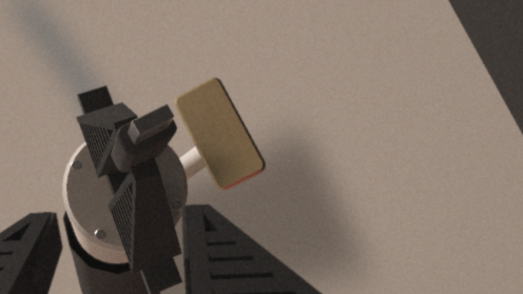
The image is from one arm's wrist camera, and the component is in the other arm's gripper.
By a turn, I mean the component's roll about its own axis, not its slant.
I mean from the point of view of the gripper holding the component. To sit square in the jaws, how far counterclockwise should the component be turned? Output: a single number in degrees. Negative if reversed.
+8
